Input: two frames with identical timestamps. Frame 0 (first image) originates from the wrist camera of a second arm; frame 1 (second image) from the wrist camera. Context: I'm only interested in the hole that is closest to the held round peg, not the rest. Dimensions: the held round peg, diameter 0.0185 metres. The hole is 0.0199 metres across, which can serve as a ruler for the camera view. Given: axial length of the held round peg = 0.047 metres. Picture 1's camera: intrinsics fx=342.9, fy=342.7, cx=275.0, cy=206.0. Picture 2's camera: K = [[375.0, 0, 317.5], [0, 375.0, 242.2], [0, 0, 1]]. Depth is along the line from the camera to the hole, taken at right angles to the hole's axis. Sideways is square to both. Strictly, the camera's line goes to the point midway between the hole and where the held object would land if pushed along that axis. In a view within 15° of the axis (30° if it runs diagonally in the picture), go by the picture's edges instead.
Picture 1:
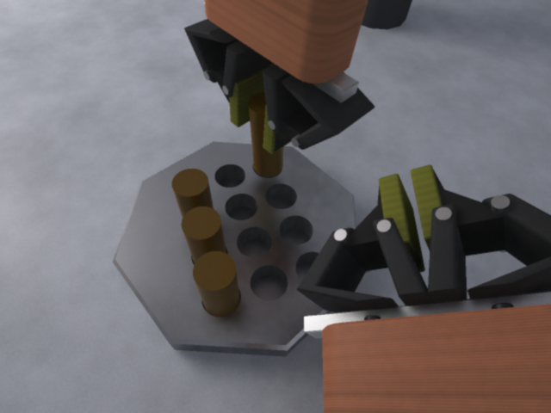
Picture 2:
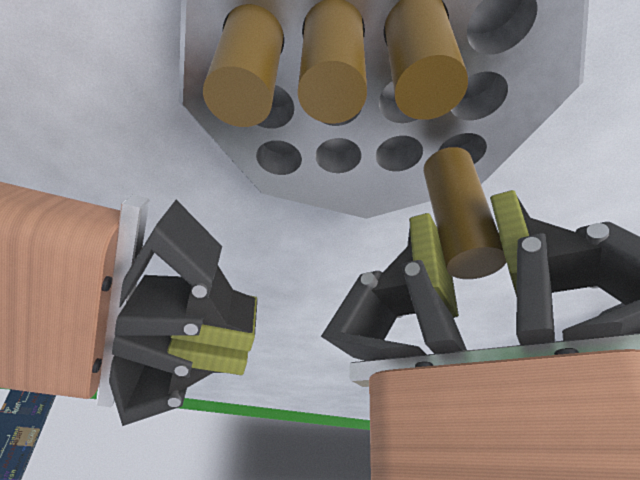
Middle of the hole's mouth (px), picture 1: (267, 166)
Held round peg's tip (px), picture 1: (268, 165)
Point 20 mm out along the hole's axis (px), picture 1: (268, 144)
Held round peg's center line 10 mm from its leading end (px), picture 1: (268, 154)
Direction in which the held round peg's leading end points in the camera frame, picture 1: [0.01, 0.59, 0.81]
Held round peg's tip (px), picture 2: (447, 166)
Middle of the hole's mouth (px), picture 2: (461, 152)
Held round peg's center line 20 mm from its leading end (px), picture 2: (458, 202)
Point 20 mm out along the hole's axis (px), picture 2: (471, 187)
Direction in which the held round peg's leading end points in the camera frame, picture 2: [0.01, -0.79, 0.61]
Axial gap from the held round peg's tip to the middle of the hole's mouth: 10.6 mm
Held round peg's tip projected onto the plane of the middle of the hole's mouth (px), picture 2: (442, 148)
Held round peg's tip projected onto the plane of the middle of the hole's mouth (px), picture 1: (268, 176)

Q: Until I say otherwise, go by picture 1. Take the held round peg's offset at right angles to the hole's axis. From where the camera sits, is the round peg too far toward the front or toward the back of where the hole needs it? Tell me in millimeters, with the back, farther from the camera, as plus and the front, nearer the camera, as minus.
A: -8.5 mm
